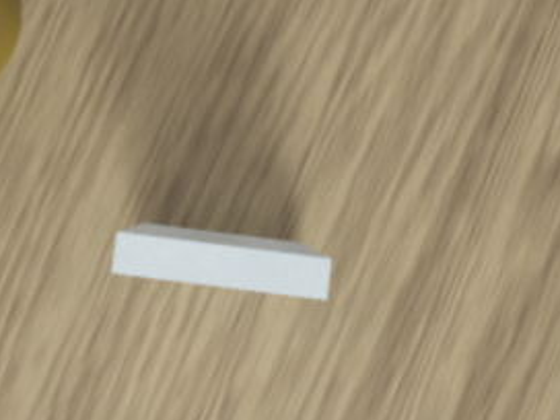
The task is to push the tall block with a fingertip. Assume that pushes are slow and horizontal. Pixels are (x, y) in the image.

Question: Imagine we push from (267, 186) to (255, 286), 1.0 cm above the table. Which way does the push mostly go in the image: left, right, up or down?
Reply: down

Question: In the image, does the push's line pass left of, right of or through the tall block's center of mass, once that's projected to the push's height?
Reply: Right of it

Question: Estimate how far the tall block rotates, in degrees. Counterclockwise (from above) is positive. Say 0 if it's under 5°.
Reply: -39
